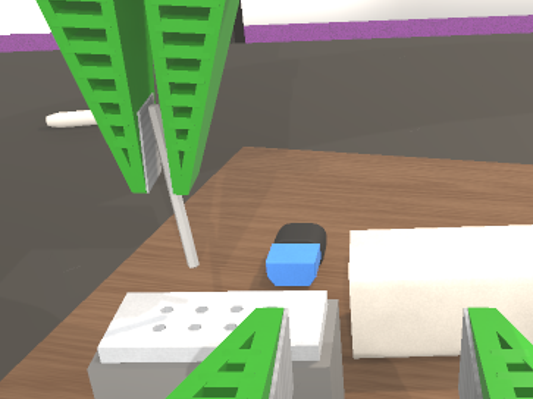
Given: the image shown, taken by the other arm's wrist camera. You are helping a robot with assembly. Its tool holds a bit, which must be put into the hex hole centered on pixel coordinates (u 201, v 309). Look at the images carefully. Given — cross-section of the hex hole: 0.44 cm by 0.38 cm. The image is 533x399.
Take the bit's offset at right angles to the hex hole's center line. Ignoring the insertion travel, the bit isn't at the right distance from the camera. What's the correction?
Bring it closer to the camera.

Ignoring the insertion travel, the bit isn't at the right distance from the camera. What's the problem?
It's too far from the camera.

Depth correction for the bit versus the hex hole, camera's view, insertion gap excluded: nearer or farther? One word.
nearer

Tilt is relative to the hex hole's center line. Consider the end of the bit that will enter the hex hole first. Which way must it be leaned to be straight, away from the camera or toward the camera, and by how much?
Away from the camera, 6°

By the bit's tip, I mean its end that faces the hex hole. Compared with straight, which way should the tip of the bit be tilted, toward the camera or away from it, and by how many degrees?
Away from the camera, 6°

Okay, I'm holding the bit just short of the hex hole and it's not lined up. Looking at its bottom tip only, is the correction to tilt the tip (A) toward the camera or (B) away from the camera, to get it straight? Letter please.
B

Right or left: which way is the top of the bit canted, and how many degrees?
Left, 5 degrees

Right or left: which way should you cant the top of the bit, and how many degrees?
Right, 5 degrees

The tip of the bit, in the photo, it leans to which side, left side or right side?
right
